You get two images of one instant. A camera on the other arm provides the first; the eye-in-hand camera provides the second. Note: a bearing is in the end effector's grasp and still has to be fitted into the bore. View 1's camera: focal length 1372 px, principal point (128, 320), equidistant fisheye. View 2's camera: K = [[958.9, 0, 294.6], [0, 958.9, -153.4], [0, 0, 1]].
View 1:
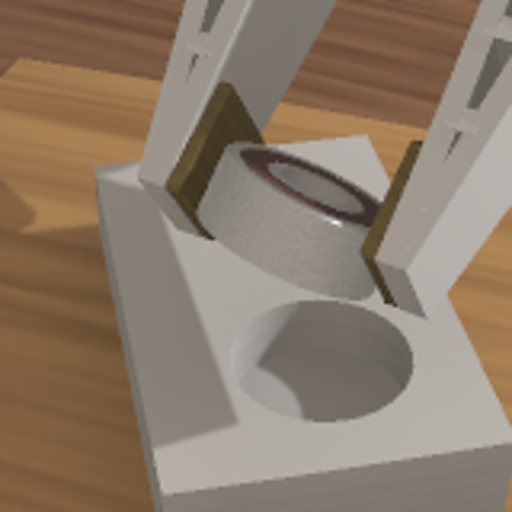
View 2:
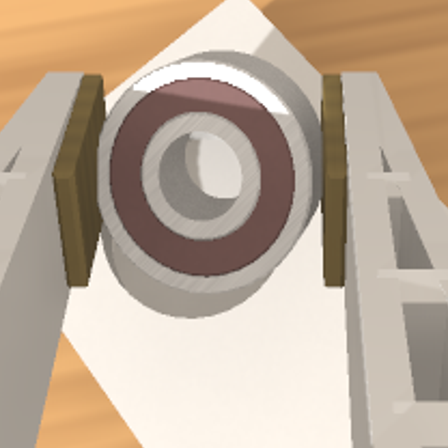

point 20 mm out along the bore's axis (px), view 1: (326, 240)
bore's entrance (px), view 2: (195, 213)
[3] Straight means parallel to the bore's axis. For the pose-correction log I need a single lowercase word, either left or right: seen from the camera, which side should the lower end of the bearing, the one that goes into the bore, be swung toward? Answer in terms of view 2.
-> left
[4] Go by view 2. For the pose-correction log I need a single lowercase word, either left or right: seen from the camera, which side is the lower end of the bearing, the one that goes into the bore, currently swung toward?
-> right
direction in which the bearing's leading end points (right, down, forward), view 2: [0.20, 0.09, 0.97]
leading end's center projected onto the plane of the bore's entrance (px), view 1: (284, 356)
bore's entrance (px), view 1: (322, 358)
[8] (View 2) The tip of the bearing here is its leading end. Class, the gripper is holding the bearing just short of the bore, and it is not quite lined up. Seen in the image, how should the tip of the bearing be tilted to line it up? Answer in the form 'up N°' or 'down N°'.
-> down 27°
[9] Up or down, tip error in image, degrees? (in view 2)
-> Up 27°
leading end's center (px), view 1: (286, 249)
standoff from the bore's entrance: 18 mm
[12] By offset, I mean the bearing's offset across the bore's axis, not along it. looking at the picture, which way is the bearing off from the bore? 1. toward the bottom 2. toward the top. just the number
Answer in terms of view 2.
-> 2
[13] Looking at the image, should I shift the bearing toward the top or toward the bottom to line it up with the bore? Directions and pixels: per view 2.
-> Shift it toward the bottom of the image.
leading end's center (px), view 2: (223, 157)
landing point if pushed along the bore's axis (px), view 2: (231, 195)
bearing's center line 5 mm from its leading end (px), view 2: (211, 167)
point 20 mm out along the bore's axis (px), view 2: (181, 173)
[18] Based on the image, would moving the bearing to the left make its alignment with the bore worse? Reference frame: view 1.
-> Yes
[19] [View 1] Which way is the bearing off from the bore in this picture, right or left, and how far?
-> Left, 5 mm
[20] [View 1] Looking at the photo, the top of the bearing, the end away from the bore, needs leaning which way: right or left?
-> left
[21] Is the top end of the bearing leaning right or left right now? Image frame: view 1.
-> Right
